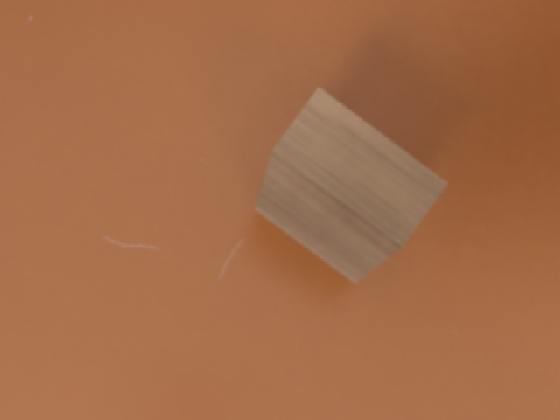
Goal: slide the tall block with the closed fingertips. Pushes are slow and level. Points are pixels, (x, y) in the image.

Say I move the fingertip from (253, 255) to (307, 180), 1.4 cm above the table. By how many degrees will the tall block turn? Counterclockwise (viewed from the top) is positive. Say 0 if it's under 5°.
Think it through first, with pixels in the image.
In the image, it goes mostly up.
The center of mass is at (339, 198). Projected to the push's height, it's at (330, 211).
The push's line passes left of the center of mass.
Pushing up, left of the center of mass, turns it clockwise.
Answer: -24
